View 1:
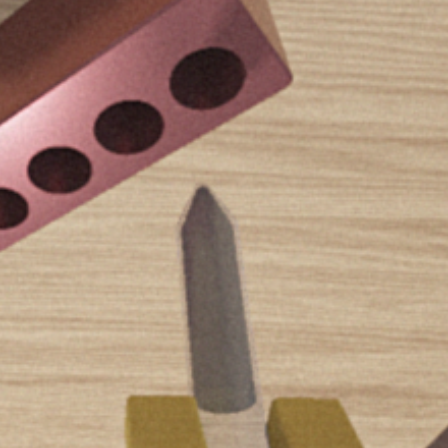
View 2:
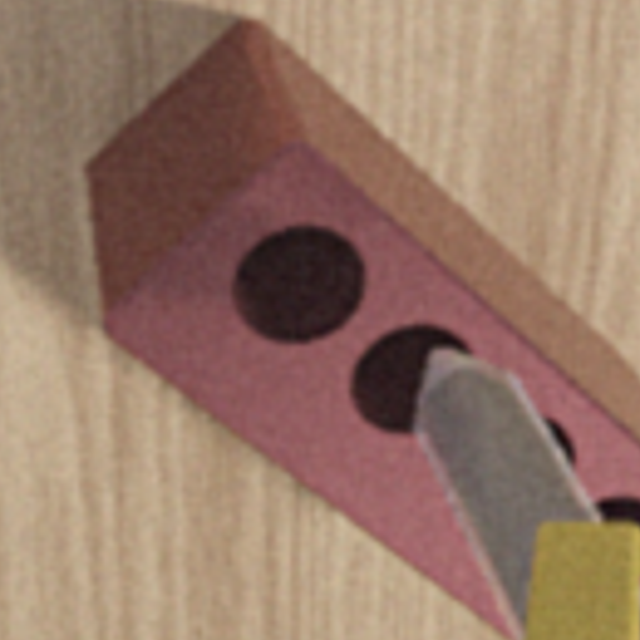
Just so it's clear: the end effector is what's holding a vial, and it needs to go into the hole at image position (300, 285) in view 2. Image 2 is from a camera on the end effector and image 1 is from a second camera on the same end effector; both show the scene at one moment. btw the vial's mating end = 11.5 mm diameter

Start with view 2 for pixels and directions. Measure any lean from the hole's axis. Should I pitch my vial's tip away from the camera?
Yes.

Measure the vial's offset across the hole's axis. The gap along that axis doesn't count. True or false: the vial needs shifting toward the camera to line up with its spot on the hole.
True

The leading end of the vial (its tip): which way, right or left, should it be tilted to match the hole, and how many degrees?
Right, 3°

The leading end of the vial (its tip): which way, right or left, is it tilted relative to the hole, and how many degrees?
Left, 3°

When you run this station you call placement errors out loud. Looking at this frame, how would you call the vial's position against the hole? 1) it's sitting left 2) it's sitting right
2
